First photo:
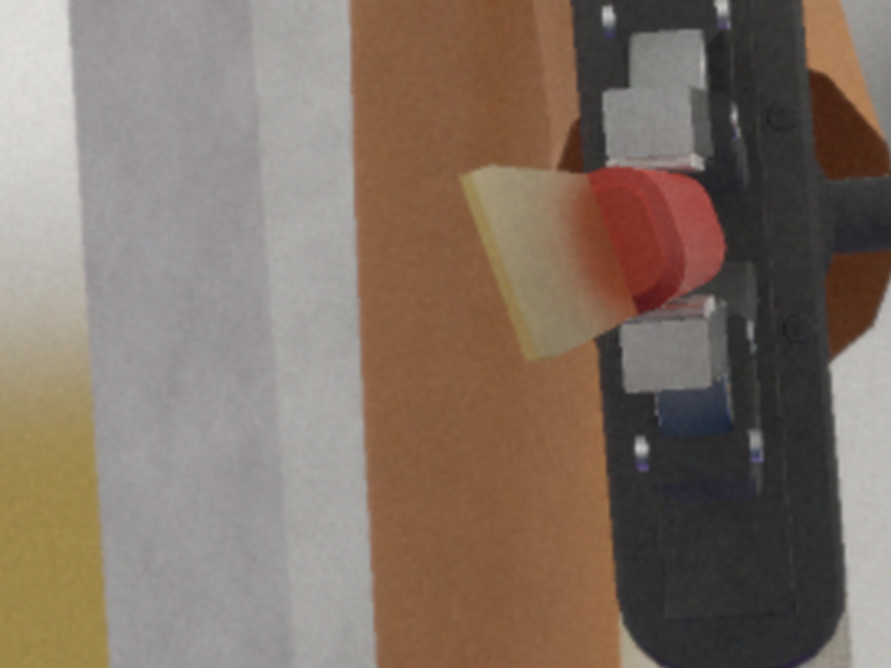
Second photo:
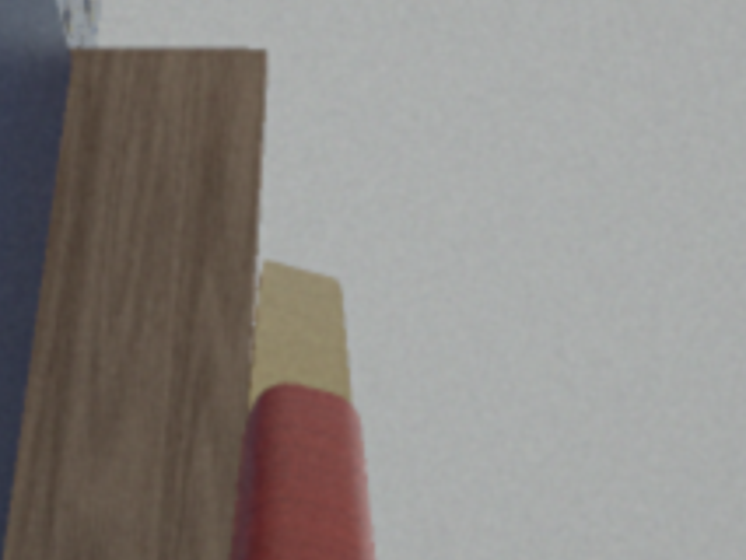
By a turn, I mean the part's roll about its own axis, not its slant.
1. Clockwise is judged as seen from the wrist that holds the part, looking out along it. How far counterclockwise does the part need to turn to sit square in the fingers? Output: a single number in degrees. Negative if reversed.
+16

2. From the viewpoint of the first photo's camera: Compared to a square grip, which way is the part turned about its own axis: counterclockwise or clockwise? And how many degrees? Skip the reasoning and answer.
counterclockwise, 16°

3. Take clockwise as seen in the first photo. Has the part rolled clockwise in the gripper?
no

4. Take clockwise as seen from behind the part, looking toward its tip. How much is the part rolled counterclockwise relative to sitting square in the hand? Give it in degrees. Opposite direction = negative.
-16
